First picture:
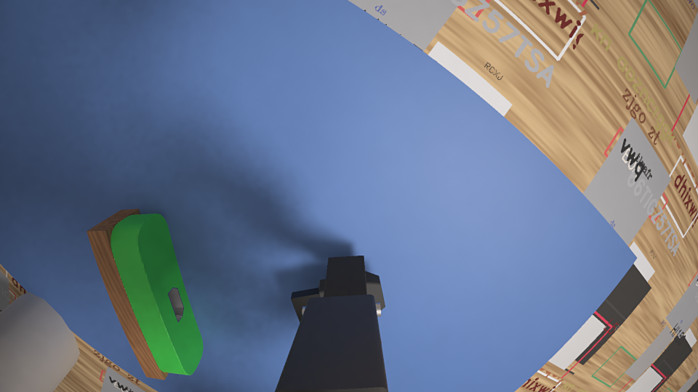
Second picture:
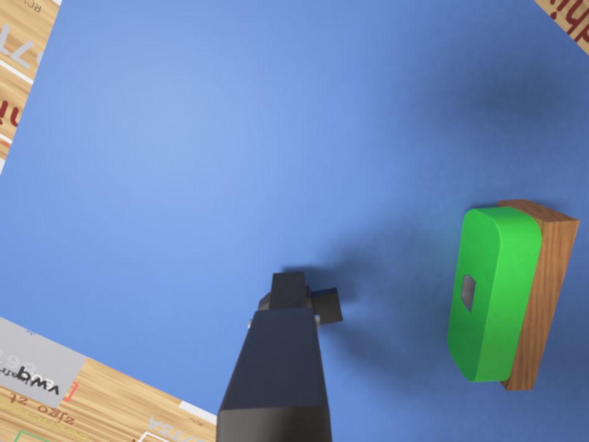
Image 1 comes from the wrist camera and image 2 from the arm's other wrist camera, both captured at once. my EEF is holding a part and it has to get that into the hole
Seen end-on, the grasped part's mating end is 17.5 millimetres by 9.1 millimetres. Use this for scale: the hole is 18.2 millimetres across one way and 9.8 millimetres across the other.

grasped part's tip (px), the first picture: (296, 307)
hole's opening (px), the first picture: (176, 303)
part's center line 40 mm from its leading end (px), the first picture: (376, 292)
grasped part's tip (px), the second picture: (339, 302)
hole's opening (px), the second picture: (467, 291)
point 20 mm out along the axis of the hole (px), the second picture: (430, 293)
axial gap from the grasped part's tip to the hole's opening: 69 mm
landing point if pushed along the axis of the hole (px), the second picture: (470, 294)
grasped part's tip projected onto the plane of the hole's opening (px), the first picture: (175, 305)

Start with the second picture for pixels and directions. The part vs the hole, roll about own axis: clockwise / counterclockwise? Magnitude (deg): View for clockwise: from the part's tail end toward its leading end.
counterclockwise, 2°

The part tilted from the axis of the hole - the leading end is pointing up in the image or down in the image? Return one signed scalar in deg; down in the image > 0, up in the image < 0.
-6

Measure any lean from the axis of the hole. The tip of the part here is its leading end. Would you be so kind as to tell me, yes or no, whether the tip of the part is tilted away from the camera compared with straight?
No
